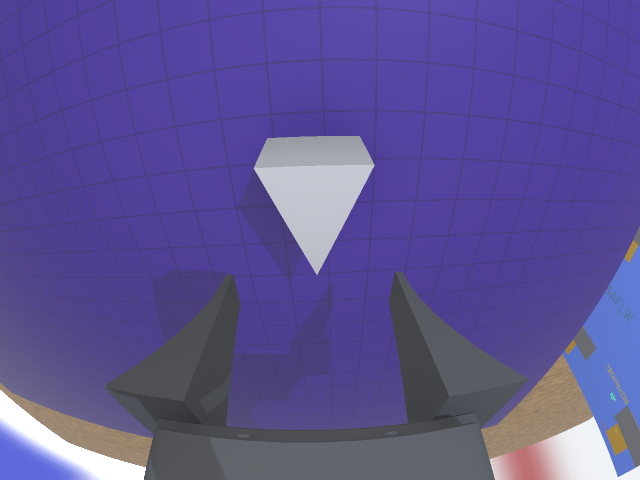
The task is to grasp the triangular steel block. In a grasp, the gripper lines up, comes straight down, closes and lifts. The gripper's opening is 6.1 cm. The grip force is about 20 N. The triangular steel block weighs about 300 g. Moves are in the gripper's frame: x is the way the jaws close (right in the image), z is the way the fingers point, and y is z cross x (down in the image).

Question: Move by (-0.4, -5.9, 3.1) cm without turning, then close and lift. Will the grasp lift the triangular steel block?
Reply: No

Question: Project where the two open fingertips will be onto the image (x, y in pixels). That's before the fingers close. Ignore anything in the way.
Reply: (223, 118) and (382, 115)

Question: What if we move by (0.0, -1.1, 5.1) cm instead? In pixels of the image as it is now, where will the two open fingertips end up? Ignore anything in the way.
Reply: (252, 202) and (373, 200)

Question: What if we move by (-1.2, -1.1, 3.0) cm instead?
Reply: (221, 225) and (355, 223)

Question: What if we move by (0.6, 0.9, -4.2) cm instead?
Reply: (239, 398) and (426, 391)

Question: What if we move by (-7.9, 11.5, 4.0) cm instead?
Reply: (177, 356) and (250, 361)

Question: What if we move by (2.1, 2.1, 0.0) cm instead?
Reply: (293, 324) and (429, 318)

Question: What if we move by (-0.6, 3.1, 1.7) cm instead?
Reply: (242, 309) and (364, 308)

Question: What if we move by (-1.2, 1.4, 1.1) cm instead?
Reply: (222, 294) and (356, 293)

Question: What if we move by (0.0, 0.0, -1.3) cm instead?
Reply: (231, 312) and (398, 309)
